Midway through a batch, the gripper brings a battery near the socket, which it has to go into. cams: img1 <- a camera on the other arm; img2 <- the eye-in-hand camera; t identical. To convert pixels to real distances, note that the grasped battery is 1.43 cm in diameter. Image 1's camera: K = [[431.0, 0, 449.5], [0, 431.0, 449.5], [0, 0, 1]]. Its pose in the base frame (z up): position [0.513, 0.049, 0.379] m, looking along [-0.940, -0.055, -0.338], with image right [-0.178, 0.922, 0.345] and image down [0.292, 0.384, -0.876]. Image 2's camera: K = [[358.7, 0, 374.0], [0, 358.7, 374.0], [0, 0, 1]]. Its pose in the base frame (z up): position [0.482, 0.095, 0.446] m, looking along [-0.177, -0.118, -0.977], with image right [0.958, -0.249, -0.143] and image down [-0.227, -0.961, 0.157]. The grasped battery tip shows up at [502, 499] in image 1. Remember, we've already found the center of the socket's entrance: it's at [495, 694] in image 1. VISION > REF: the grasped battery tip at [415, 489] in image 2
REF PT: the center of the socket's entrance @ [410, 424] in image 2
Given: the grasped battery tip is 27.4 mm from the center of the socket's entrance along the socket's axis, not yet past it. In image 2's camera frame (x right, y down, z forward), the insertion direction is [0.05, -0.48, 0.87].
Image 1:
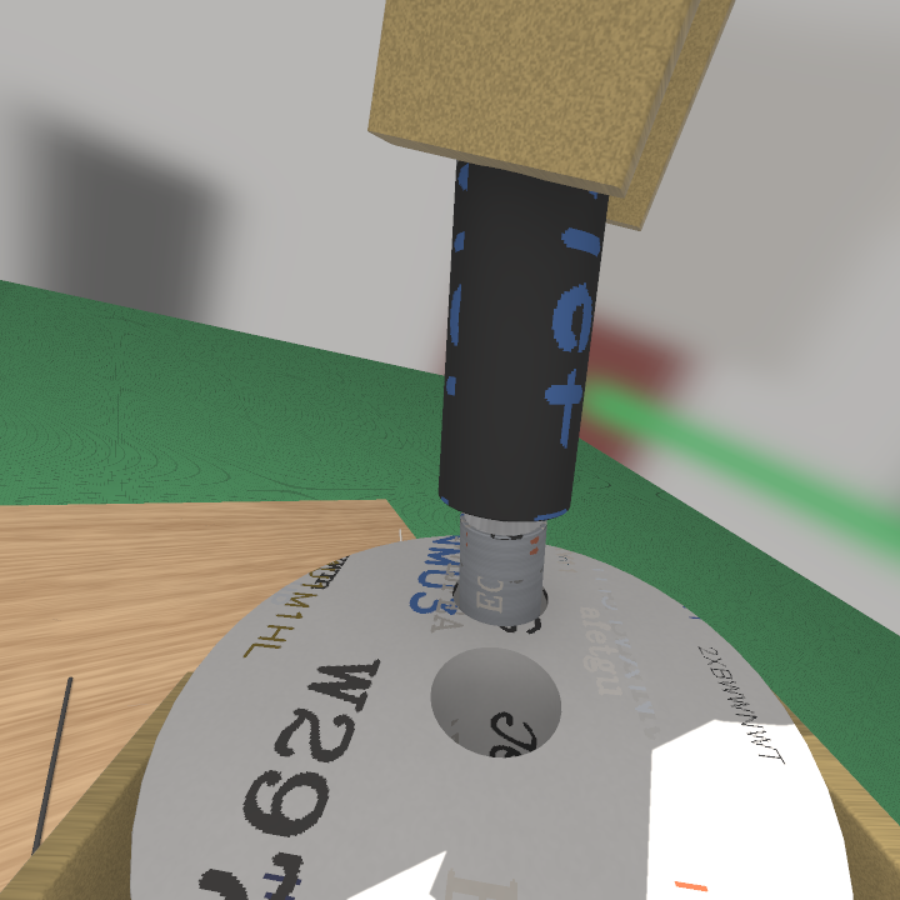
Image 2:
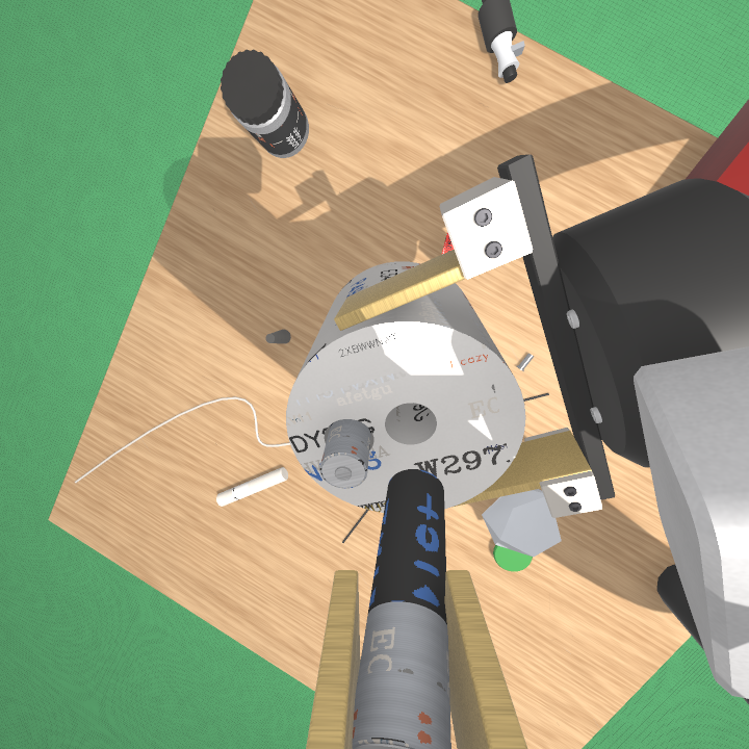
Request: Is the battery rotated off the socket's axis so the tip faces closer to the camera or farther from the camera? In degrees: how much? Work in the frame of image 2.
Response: Farther, 1°
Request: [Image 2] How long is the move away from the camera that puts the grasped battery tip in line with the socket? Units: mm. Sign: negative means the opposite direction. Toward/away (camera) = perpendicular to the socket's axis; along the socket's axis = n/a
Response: 0
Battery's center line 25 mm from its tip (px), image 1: [524, 256]
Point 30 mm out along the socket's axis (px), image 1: [504, 477]
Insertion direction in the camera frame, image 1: [0.00, 0.95, 0.30]
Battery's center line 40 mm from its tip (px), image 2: [403, 677]
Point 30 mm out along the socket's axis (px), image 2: [415, 497]
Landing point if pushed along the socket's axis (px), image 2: [411, 424]
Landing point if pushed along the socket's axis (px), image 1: [494, 695]
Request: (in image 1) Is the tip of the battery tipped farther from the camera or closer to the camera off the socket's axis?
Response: Closer
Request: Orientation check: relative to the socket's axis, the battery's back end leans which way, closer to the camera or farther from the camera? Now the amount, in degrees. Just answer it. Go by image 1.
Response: Farther, 5°
